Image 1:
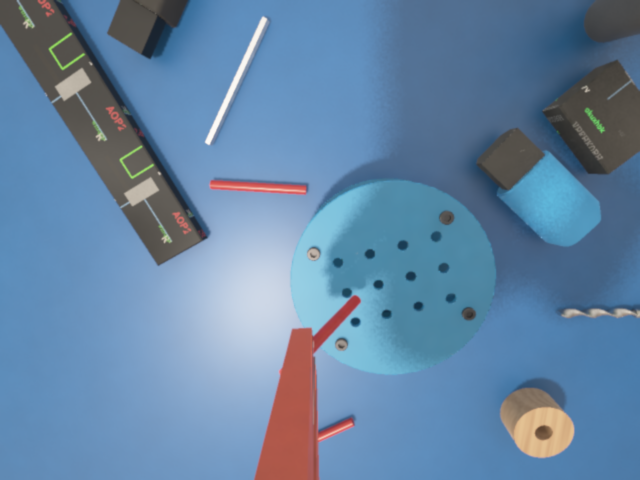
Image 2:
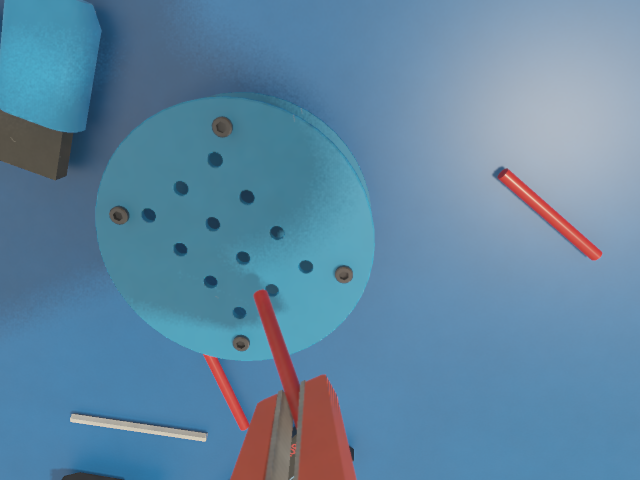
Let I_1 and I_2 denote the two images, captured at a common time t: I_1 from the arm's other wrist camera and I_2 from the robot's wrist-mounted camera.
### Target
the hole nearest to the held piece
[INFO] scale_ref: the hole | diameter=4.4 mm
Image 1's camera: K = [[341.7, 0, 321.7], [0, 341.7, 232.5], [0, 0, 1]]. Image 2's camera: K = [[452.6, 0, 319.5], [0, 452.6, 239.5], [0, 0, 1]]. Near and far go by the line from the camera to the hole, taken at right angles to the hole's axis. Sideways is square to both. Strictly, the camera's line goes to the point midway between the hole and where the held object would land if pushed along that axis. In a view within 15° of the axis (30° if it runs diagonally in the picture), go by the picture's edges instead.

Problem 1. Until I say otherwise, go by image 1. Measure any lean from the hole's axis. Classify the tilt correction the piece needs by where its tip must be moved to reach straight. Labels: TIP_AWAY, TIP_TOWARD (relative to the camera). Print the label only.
TIP_AWAY
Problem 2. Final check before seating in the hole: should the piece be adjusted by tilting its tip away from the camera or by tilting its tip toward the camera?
It should be adjusted by tilting its tip 12° away from the camera.
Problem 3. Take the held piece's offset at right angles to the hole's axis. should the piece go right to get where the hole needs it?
no
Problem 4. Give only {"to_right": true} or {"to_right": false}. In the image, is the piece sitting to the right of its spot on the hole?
{"to_right": true}
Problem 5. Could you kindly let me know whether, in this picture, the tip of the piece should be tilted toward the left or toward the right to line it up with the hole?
The tip should be tilted toward the left.
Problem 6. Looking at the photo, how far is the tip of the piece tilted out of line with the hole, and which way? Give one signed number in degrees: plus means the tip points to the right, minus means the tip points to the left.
33°
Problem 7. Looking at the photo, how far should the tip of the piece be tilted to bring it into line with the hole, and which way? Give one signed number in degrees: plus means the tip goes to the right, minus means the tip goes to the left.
-33°
